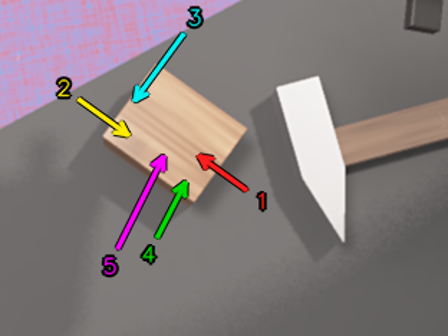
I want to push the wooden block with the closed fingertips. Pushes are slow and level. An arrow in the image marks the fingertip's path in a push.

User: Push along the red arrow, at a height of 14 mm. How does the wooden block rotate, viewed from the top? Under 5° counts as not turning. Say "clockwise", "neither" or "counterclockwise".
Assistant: neither
